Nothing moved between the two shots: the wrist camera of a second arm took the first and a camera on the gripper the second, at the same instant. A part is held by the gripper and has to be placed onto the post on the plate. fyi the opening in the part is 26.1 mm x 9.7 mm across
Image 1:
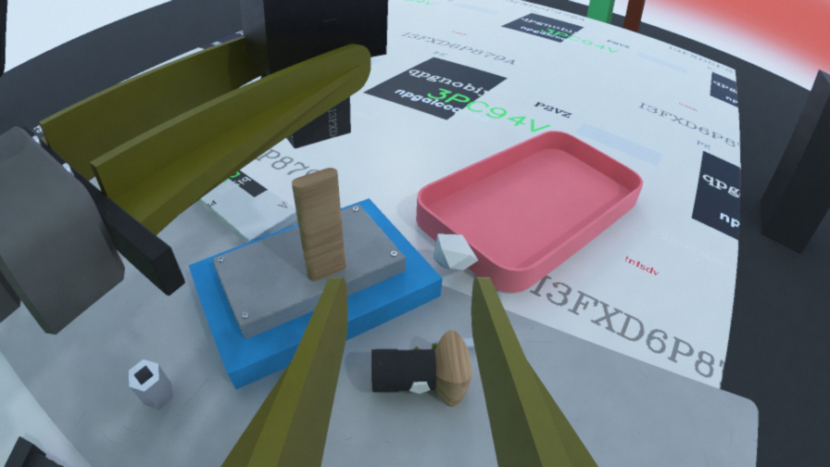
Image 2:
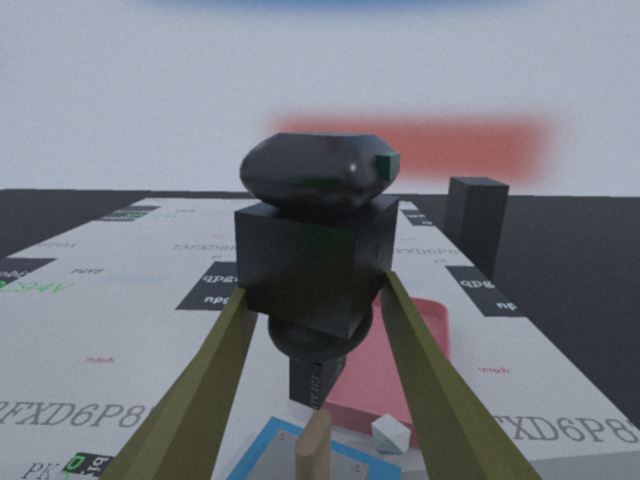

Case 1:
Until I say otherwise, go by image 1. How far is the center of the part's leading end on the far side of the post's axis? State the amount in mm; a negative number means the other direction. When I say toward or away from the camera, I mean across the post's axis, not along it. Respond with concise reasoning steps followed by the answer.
Image 1: leading end at [318, 134], post at [314, 177]
Image 2: leading end at [319, 380], post at [313, 430]
Let g be the gap along the axis, d the offset away from image 1's camera, and s the offset to the right in image 1
s ≈ 4.0 mm
In image 1 it looks 20.4 mm out along the axis: 0.83 g + 0.56 d - 0.01 s = 20.4
In image 2 it looks 2.2 mm across the axis (right is positive): -0.7 d + 0.71 s = 2.2
Solving: g = 24.0 mm, d = 0.9 mm
=> 0.9
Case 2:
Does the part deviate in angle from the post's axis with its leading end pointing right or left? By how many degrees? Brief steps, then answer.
Leading end at [318, 134]
50 mm back along its center line: [312, 37]
If it were straight, that would be at [310, 37]
The difference has a component of 2.0 px right
At about 2.3 px/mm, that's 2.0 / 2.3 = 0.9 mm
Its rear end leans asin(0.9 / 50) = 1° that way, so its leading end points left
=> 1 degree left
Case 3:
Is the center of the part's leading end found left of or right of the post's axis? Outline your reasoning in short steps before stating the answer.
Leading end at [318, 134], post at [314, 177]
Gap along the axis ≈ 24.2 mm
Pushed straight on, it lands at [322, 175]
Its miss has a component of 7.6 px right
Scale that way ≈ 1.93 px/mm
Offset = 7.6 / 1.93 = 3.9 mm
=> Right
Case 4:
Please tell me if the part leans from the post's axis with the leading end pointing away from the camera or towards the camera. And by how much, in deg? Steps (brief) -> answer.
Leading end at [318, 134]
50 mm back along its center line: [312, 37]
If it were straight, that would be at [310, 37]
The difference has a component of 0.7 px towards the camera
At about 0.67 px/mm, that's 0.7 / 0.67 = 1.0 mm
Its rear end leans asin(1.0 / 50) = 1° that way, so its leading end points away from the camera
=> 1 degree away
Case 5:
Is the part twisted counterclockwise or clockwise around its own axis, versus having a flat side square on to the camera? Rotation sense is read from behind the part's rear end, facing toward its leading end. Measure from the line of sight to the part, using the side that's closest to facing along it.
Counterclockwise
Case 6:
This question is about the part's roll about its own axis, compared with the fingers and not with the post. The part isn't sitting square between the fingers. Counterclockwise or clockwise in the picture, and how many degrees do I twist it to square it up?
Counterclockwise, 25°
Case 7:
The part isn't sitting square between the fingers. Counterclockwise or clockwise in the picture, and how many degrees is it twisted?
Clockwise, 25°
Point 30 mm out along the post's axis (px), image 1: [309, 126]
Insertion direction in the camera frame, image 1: [-0.03, 0.74, 0.67]
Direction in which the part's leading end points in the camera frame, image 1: [-0.05, 0.73, 0.68]
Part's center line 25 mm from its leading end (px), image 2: [321, 330]
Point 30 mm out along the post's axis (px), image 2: [314, 375]
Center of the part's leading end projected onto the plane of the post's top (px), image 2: [318, 424]
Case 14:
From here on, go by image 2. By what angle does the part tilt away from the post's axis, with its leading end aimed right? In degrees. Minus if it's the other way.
-2
